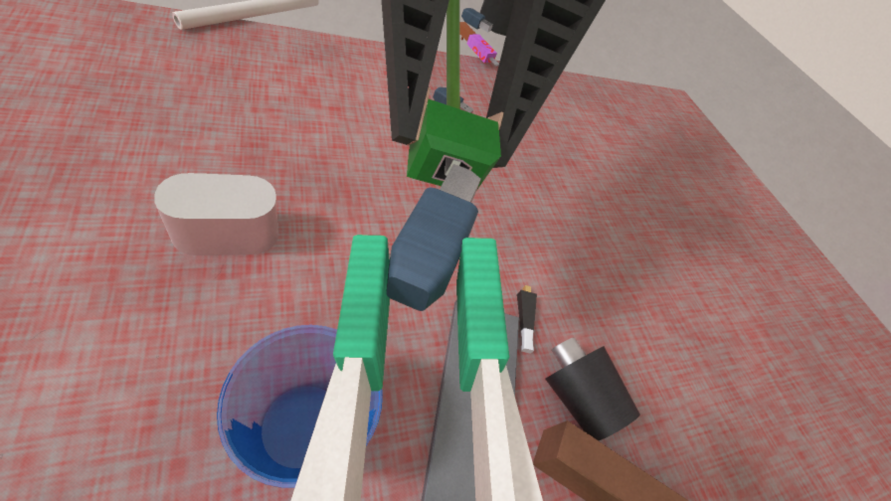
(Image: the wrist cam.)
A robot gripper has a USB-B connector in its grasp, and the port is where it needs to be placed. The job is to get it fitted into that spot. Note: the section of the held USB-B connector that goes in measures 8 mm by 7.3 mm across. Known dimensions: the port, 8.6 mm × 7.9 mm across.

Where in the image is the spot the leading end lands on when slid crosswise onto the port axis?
(452, 201)

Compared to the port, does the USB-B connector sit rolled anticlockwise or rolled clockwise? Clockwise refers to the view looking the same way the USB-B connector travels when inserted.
Anticlockwise

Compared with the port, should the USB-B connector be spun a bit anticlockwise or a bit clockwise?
clockwise

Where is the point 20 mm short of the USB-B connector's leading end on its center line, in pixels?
(435, 237)

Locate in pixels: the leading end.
(464, 180)

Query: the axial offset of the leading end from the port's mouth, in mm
10.8

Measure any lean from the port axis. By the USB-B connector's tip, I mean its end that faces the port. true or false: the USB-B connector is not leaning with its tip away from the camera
false

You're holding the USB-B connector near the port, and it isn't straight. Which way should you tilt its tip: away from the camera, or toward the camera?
toward

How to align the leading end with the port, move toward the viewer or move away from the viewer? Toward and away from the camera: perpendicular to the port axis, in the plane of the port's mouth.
Away

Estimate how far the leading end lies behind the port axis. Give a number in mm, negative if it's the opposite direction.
-8.0

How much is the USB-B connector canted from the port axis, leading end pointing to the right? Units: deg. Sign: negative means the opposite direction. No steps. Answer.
18.4

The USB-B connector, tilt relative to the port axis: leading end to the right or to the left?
Right

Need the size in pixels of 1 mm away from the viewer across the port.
2.5

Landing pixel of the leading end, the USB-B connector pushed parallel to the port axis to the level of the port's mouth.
(464, 149)

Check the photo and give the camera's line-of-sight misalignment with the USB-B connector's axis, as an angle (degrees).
42.2

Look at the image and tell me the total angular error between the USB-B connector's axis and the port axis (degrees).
20.6
